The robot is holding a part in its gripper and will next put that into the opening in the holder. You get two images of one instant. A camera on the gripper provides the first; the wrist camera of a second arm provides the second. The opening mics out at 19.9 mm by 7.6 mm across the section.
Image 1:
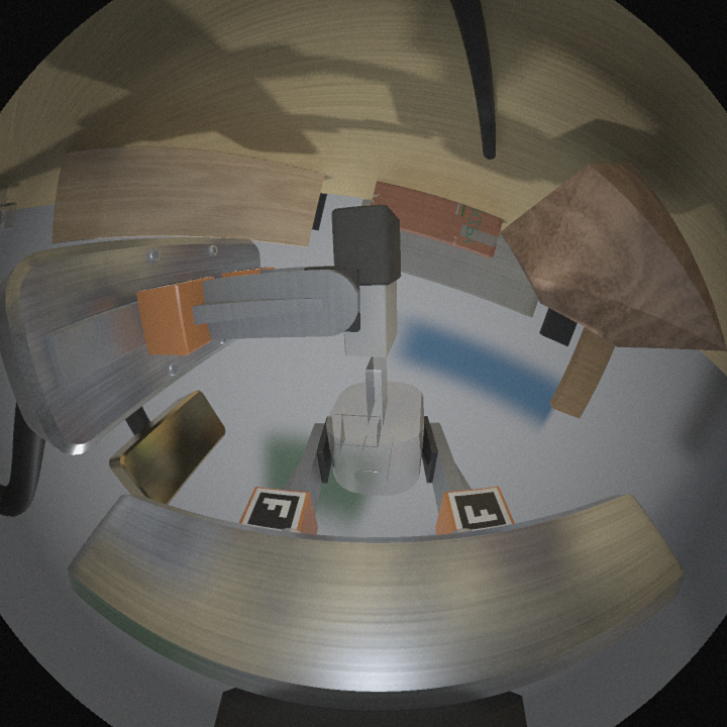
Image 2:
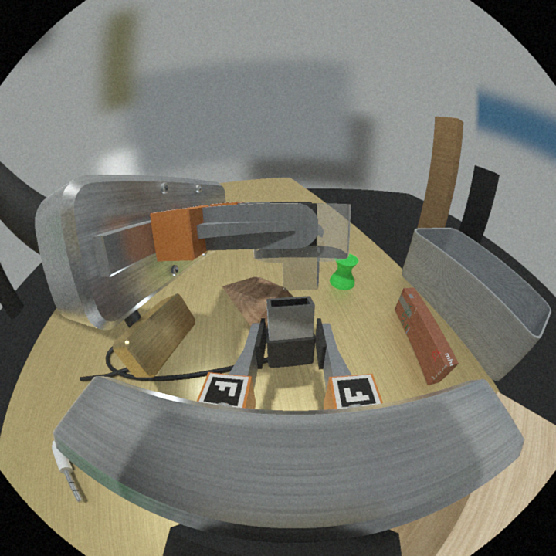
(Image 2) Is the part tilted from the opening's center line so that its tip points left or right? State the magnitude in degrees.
0°
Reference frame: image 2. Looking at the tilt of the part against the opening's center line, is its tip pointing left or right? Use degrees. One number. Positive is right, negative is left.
0
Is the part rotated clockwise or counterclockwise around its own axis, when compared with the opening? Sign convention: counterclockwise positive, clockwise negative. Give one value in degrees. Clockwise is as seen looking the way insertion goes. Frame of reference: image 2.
-4
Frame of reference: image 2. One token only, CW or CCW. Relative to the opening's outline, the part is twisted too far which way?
CW
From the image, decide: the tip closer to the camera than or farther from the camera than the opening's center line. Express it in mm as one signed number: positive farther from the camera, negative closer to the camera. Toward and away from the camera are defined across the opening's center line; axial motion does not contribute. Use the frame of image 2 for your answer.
1
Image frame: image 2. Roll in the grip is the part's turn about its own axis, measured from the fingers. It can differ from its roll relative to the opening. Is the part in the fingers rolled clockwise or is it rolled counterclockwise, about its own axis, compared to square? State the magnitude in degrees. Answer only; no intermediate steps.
Counterclockwise, 8°
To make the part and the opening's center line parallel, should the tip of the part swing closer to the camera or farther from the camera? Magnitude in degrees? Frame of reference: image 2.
Farther, 1°
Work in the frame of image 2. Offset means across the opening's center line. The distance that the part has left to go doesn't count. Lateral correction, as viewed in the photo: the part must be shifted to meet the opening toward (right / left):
Left
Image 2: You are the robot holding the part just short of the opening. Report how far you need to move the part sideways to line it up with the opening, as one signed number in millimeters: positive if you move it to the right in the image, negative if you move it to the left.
-5 mm
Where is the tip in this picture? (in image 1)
(376, 360)
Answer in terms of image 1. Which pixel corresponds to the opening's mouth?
(374, 343)
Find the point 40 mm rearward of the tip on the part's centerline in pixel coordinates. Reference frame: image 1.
(379, 451)
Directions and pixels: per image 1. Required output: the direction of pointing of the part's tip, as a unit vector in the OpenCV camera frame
[-0.05, -0.93, -0.36]
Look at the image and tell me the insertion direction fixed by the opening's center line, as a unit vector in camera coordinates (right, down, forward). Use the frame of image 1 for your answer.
[-0.04, -0.93, -0.37]
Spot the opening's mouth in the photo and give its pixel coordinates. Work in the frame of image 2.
(290, 302)
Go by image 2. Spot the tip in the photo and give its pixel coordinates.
(300, 288)
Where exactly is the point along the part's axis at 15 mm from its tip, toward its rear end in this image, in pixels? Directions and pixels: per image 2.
(300, 259)
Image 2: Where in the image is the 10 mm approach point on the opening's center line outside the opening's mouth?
(289, 284)
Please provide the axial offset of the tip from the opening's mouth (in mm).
8 mm
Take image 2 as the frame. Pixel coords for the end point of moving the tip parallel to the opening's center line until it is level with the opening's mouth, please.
(300, 301)
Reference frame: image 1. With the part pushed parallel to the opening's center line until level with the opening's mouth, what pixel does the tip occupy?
(376, 338)
